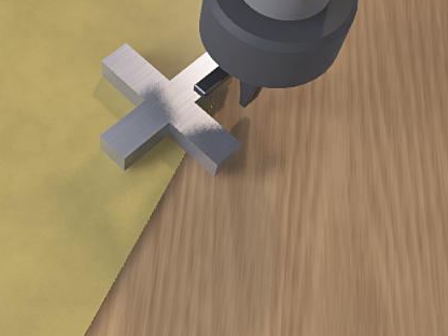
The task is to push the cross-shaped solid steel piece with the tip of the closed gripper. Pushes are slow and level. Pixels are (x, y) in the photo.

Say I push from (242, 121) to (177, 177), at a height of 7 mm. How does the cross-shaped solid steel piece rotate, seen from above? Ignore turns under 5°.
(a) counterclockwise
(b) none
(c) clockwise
c
